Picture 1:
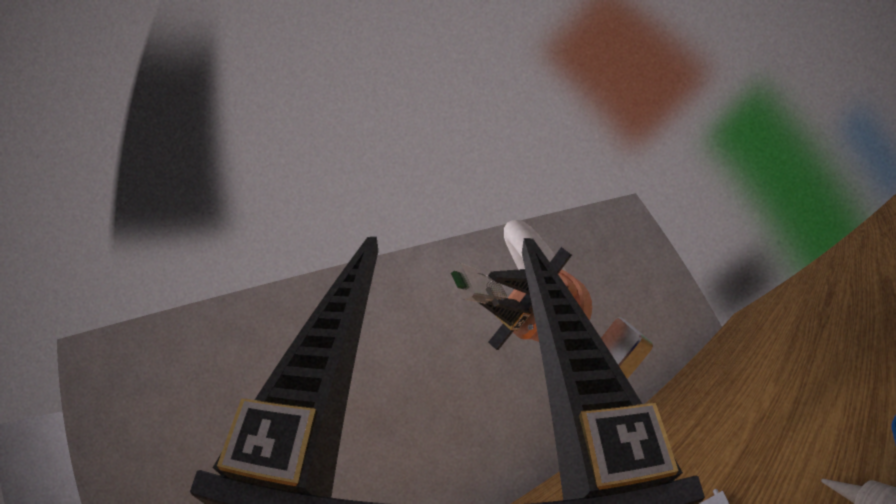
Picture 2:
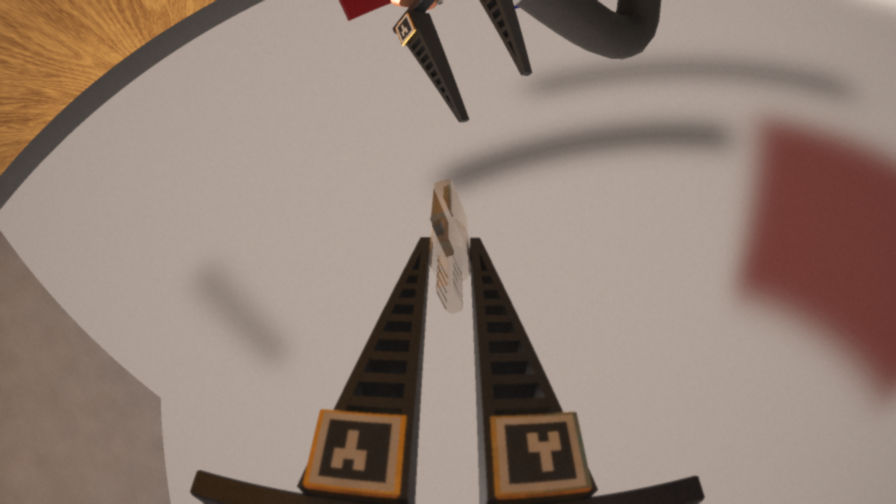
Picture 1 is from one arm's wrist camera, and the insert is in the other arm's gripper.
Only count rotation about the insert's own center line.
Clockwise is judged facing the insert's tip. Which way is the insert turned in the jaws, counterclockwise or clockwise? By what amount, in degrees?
Clockwise, 20.5°
